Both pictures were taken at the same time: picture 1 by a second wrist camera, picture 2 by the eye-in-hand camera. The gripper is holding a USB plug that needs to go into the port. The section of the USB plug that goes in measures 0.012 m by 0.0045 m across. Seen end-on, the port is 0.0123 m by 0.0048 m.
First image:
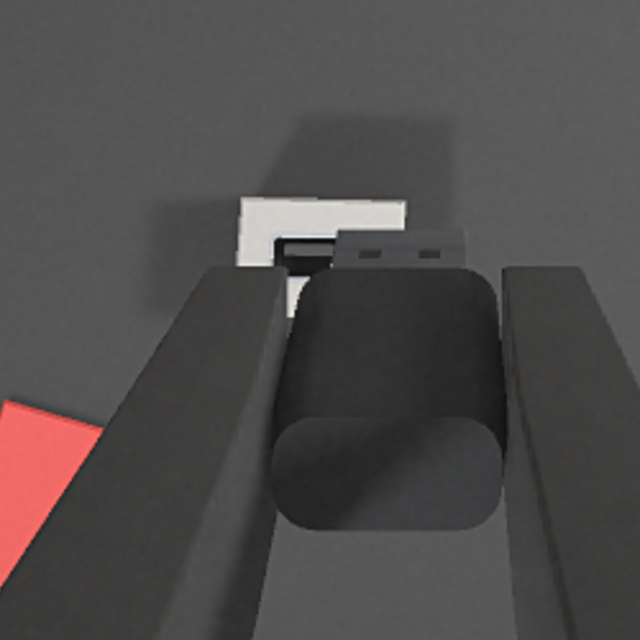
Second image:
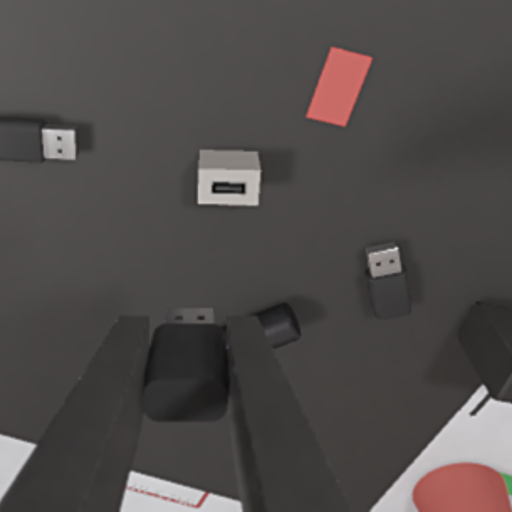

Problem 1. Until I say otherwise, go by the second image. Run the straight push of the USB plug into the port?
Not yet. Tilt the USB plug's tail end 22° farther from the camera, pivoting on its leading end. Shift the USB plug 11 mm right and 2 mm closer to the camera. Then push it straight in.

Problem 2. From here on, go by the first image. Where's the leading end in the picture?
[401, 251]

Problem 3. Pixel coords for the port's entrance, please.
[319, 257]

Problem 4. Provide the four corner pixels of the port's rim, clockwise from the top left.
[274, 237], [367, 239], [365, 278], [272, 276]

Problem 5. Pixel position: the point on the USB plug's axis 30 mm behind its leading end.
[389, 437]

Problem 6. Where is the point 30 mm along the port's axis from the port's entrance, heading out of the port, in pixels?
[302, 267]

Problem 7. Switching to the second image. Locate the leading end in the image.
[190, 316]

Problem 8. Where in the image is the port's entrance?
[228, 188]

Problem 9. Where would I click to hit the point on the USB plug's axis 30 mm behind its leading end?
[186, 387]

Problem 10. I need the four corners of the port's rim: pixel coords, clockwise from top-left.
[212, 181], [246, 182], [245, 194], [211, 193]

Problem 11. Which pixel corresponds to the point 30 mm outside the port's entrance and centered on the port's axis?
[231, 241]

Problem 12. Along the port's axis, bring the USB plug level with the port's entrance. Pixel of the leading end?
[197, 193]

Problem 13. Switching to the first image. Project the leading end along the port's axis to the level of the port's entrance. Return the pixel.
[405, 238]
